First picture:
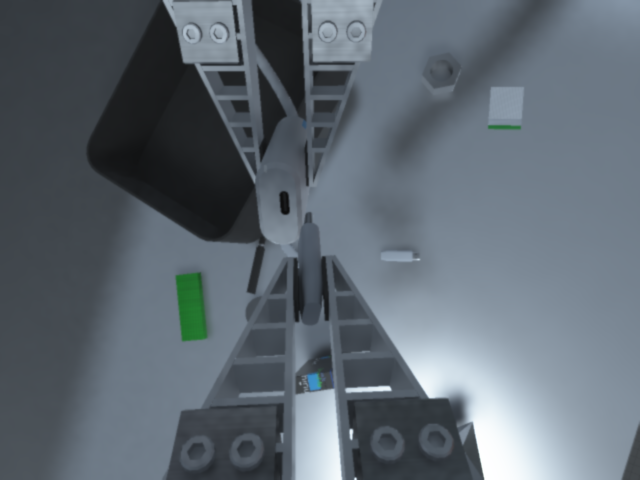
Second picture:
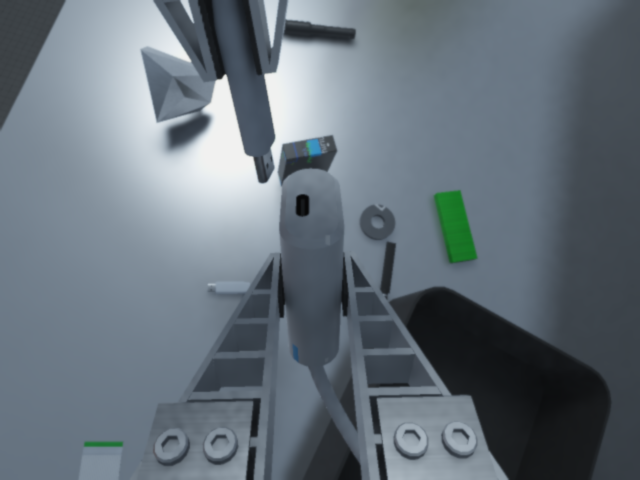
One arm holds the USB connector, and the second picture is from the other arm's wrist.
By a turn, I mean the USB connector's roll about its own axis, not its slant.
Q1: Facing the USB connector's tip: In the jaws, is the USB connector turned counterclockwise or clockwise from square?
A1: counterclockwise
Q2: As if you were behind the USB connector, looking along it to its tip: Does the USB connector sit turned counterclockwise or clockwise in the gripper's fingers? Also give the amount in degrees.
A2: clockwise, 10 degrees
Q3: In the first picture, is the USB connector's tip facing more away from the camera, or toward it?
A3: away
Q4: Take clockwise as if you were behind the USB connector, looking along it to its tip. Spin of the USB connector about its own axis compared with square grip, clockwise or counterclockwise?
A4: clockwise
